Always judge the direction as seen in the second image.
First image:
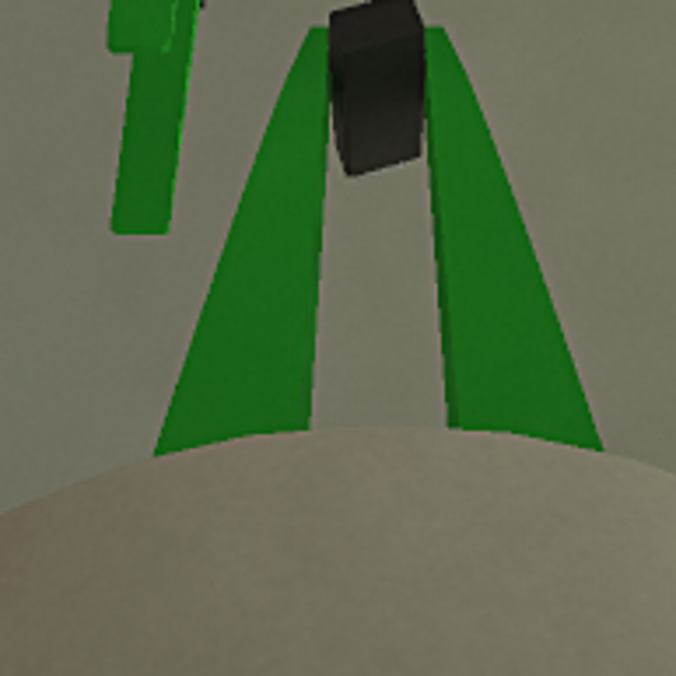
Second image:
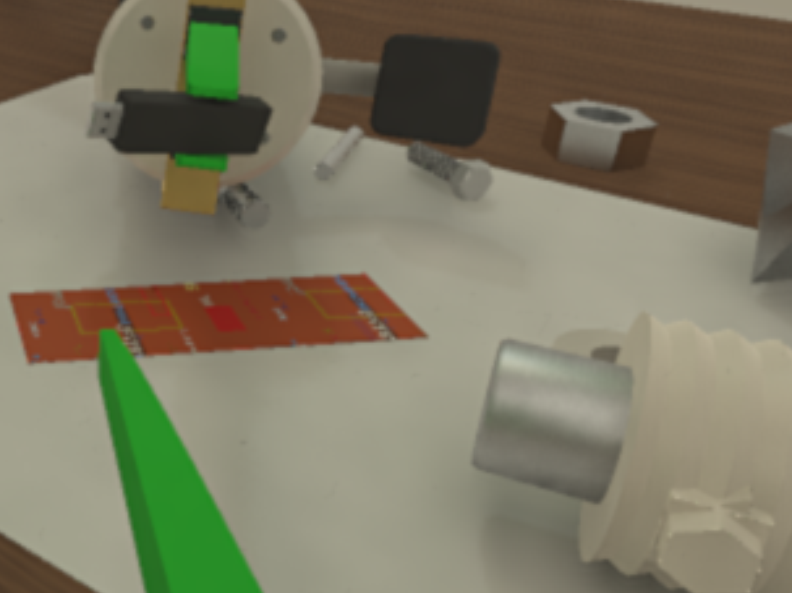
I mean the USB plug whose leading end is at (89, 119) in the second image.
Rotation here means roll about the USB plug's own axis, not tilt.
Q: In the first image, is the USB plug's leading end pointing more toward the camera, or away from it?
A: away
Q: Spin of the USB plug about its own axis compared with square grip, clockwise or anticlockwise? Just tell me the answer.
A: clockwise
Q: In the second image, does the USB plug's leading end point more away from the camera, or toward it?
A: toward
